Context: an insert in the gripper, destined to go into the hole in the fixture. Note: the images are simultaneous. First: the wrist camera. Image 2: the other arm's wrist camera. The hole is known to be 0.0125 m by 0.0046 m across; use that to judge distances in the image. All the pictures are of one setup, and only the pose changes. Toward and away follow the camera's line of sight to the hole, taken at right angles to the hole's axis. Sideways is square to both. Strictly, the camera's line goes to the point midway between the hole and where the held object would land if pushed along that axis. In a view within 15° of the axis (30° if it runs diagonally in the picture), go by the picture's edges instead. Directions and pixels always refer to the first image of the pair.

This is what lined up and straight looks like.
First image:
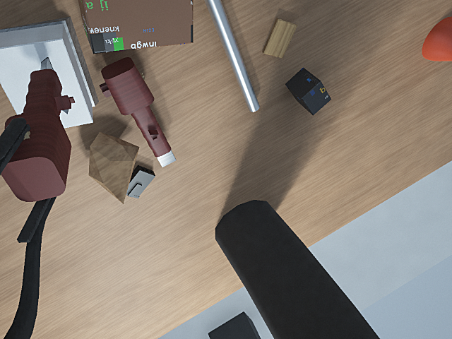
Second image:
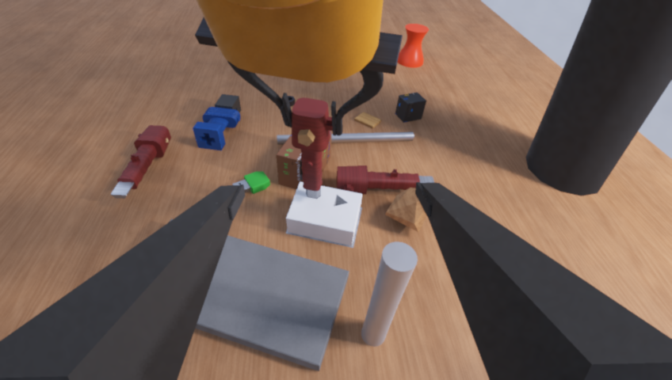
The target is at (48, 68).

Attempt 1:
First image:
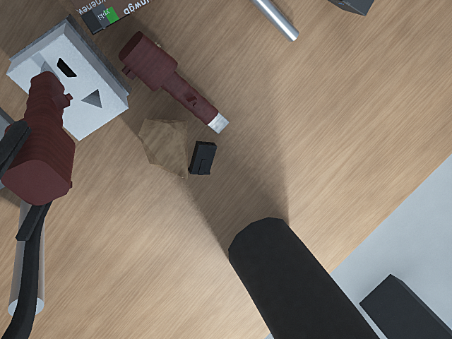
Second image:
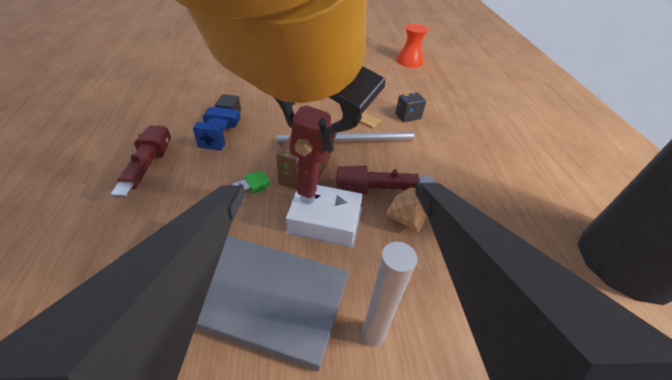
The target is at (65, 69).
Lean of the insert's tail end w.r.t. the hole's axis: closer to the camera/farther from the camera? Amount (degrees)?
Farther, 4°
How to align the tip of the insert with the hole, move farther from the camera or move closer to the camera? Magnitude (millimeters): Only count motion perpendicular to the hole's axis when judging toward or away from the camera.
Closer, 4 mm

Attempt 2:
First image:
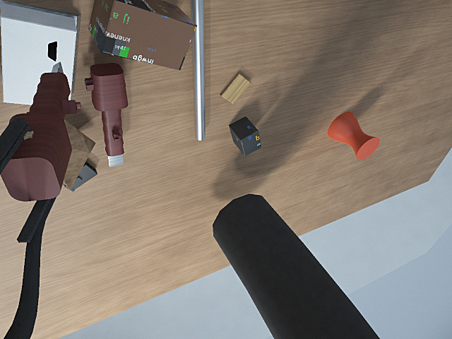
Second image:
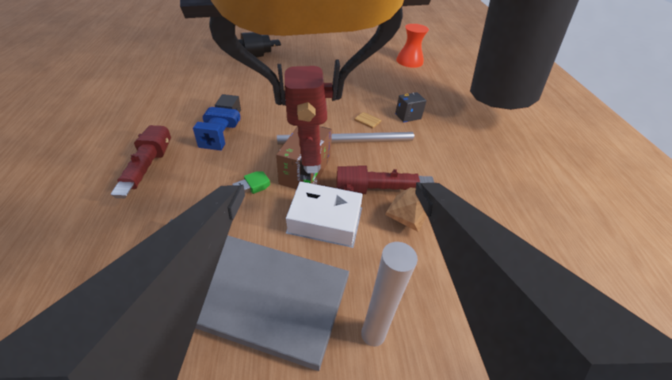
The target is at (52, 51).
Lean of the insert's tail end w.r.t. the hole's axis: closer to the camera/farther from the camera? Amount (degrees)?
Closer, 1°

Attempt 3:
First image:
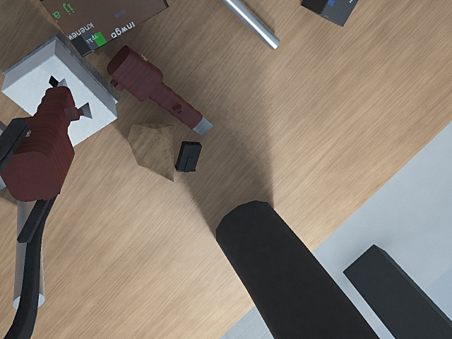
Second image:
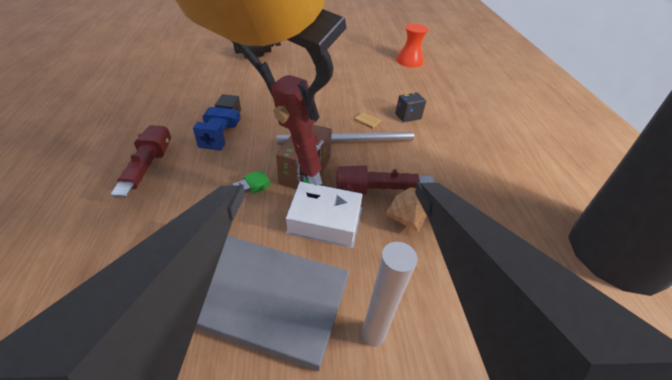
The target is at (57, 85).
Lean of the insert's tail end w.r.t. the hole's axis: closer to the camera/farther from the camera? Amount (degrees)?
Closer, 7°
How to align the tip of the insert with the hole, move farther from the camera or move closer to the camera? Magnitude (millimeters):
Farther, 4 mm

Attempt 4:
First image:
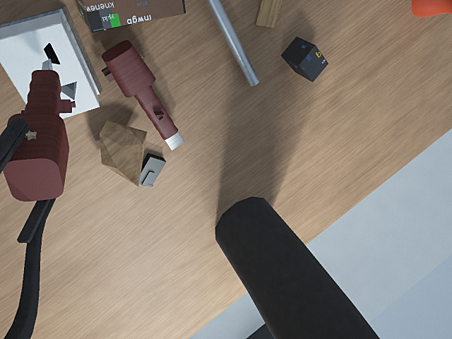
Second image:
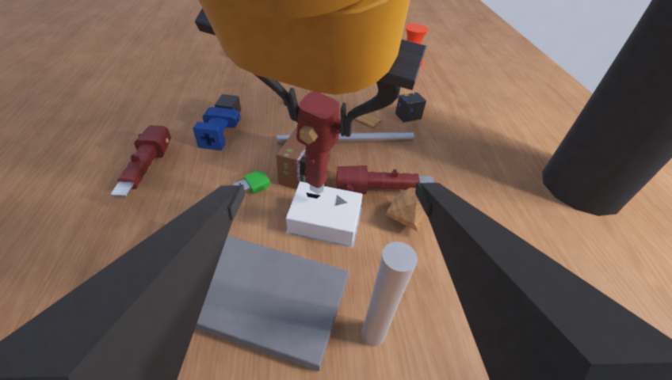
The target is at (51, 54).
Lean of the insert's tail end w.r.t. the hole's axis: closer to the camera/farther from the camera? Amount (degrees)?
Farther, 5°
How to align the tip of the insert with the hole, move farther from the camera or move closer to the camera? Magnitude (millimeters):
Closer, 4 mm
